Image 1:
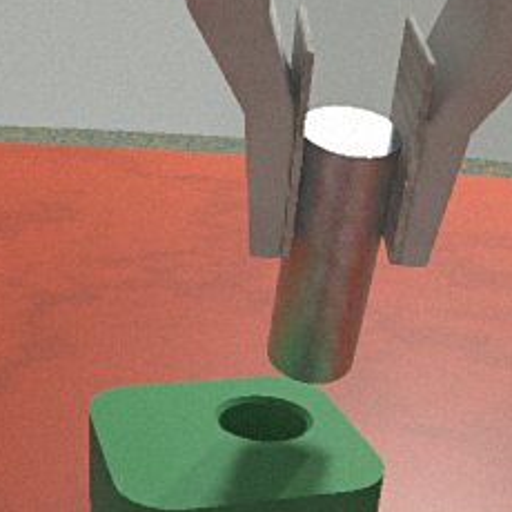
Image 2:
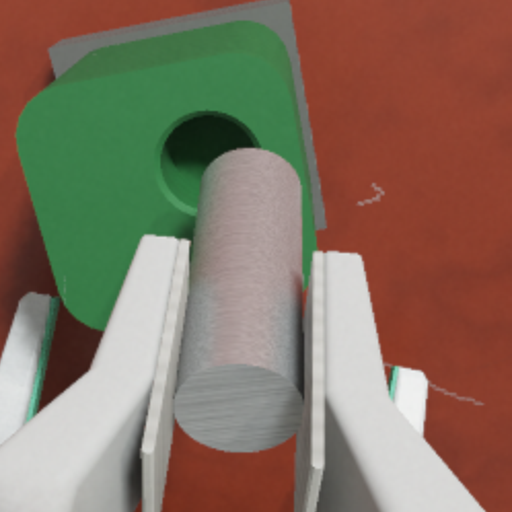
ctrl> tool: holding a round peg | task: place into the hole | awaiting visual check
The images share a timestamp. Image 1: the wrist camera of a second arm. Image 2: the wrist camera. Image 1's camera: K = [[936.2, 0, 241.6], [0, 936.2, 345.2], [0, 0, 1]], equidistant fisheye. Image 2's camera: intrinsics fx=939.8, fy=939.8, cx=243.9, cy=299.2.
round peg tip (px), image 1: (310, 354)
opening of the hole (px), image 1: (263, 417)
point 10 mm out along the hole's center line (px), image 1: (268, 358)
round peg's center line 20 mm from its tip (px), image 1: (330, 245)
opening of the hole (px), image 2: (208, 165)
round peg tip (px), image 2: (250, 191)
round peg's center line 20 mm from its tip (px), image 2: (245, 291)
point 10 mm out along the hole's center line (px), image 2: (203, 185)
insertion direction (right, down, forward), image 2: [0.04, -0.40, 0.92]
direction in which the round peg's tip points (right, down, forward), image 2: [0.04, -0.66, 0.75]
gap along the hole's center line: 11.0 mm
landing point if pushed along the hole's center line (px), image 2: (253, 168)
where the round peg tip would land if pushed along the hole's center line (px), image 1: (303, 418)
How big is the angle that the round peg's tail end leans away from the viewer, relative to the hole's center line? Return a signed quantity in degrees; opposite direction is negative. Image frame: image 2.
18
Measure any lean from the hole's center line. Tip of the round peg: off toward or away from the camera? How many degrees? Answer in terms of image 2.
Toward, 18°
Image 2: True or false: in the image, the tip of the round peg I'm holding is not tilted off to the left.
False
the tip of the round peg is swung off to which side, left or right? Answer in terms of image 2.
left
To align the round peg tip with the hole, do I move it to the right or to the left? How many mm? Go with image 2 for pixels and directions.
left, 6.2 mm
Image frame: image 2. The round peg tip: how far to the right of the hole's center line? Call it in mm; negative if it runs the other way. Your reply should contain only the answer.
6.2
